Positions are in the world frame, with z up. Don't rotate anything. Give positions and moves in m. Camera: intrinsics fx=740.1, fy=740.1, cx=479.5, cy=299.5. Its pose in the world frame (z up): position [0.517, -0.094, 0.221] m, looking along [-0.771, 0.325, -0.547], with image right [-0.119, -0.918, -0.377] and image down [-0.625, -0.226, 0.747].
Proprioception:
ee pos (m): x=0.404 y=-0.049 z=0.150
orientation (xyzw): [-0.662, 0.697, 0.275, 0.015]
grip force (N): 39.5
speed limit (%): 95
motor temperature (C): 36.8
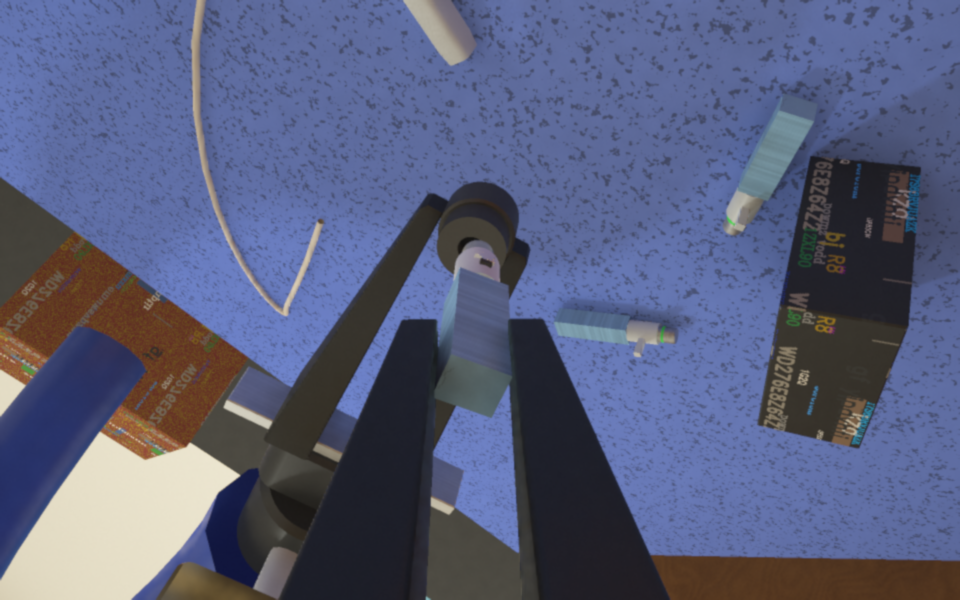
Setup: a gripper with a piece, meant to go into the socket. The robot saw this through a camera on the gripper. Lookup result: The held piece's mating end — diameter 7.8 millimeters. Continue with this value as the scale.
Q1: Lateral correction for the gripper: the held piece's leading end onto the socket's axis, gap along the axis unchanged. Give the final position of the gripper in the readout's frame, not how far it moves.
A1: x=0.392 y=-0.044 z=0.157
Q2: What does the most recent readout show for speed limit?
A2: 95%
